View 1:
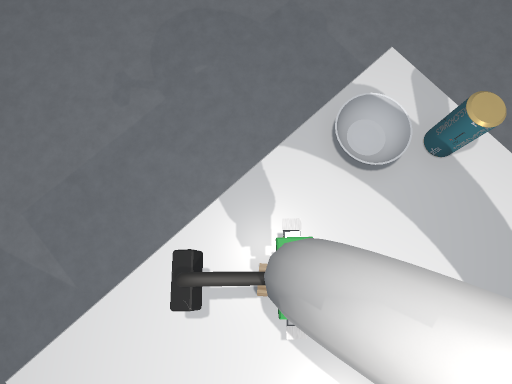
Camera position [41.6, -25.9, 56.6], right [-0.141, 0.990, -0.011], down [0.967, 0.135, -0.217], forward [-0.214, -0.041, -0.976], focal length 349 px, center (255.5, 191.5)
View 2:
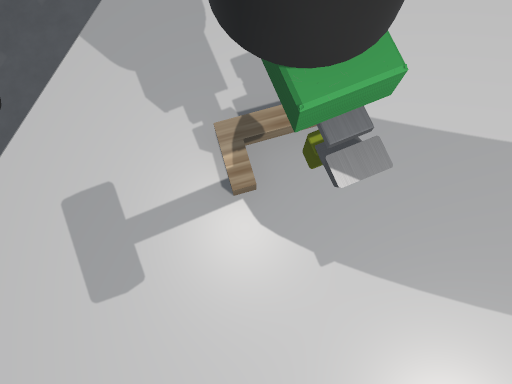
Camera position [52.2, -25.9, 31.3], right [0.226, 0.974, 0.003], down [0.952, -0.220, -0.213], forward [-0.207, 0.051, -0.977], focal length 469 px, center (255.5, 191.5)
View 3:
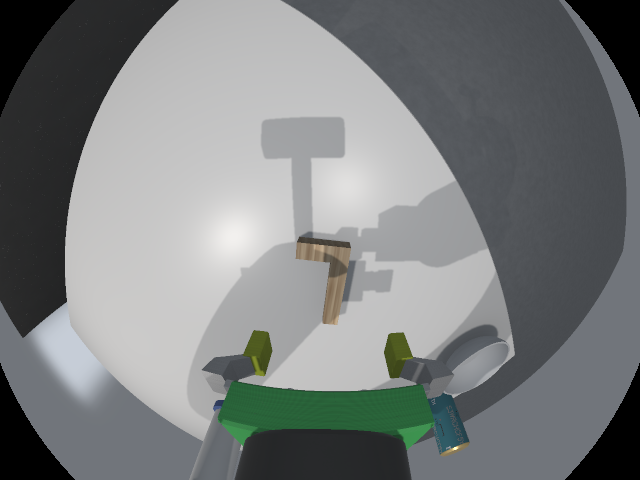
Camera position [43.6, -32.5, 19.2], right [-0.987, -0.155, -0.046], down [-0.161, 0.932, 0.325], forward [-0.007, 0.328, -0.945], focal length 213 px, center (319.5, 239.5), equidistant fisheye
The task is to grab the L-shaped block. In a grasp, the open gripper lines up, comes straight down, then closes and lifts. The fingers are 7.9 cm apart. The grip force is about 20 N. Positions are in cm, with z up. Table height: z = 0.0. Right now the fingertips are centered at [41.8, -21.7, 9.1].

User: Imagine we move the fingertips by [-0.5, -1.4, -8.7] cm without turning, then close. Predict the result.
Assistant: It's held firmly, and lifts cleanly.

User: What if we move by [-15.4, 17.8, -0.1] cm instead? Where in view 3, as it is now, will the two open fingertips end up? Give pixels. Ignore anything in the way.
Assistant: [387, 433] and [439, 422]

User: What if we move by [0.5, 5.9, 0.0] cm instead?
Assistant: [264, 383] and [356, 388]

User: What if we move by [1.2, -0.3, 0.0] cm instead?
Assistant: [254, 335] and [370, 340]

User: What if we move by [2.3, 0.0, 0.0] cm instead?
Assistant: [240, 334] and [354, 341]
